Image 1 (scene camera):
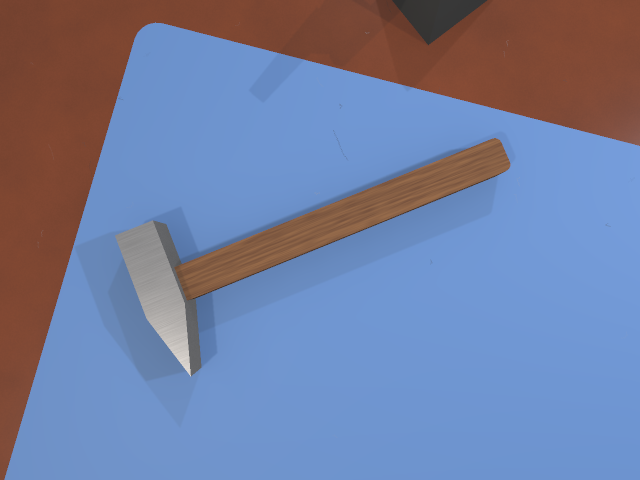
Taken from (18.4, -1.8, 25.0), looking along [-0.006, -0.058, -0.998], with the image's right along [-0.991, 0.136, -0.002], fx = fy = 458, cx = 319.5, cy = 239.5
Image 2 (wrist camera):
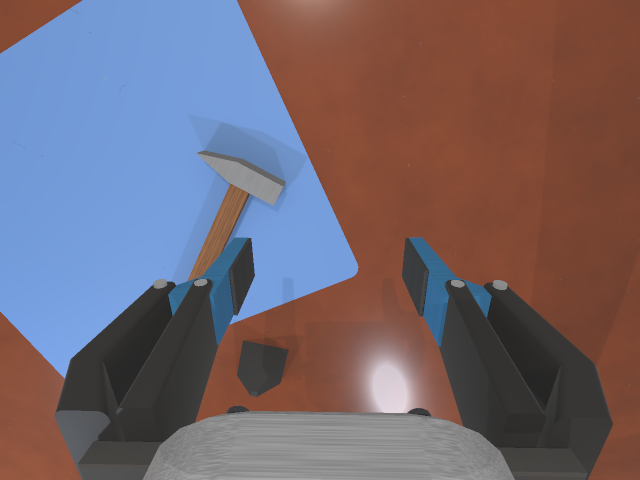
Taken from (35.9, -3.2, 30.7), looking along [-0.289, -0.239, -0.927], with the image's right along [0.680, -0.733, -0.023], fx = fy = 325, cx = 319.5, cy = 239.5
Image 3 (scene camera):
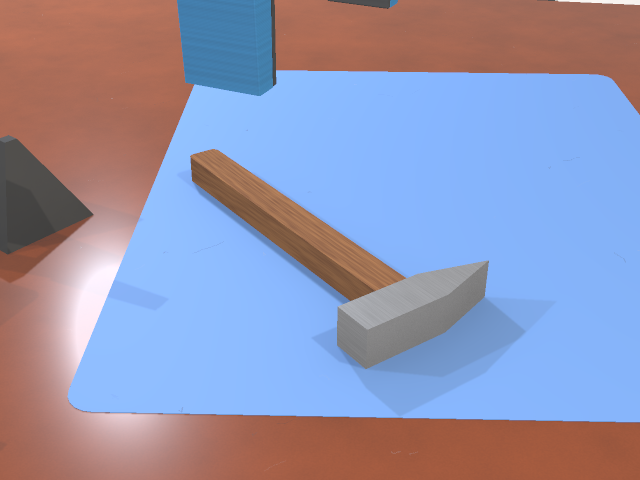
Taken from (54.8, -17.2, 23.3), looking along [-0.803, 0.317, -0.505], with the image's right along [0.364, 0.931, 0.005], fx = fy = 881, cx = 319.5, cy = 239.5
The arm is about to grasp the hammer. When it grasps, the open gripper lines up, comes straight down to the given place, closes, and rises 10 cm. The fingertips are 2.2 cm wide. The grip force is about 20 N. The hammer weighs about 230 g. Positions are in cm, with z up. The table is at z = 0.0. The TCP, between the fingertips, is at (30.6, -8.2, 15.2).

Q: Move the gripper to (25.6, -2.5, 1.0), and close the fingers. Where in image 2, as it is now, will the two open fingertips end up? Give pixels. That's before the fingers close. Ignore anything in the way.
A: (205, 189) and (289, 189)

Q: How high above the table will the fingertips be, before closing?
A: 1.0 cm

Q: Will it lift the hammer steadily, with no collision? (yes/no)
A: yes

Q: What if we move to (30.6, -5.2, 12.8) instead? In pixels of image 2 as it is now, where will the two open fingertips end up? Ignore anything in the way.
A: (221, 207) and (359, 207)

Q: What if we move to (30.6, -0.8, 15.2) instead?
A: (131, 160) and (297, 159)
